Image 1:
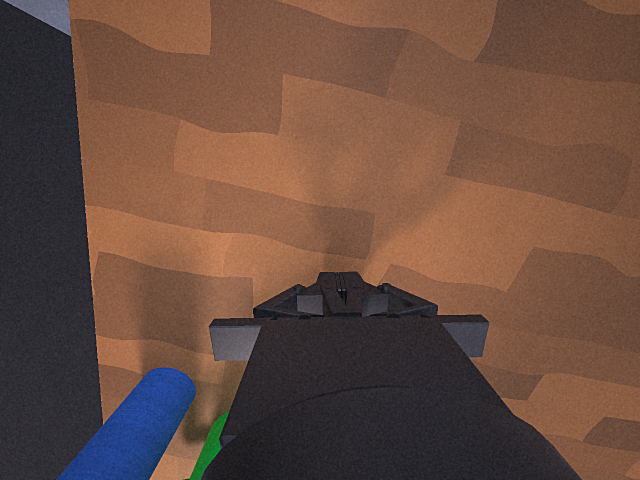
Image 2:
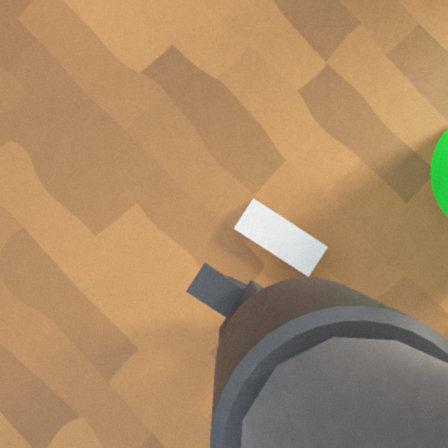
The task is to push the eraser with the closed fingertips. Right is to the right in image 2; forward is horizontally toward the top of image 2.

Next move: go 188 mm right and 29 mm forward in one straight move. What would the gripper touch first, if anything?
The cylinder
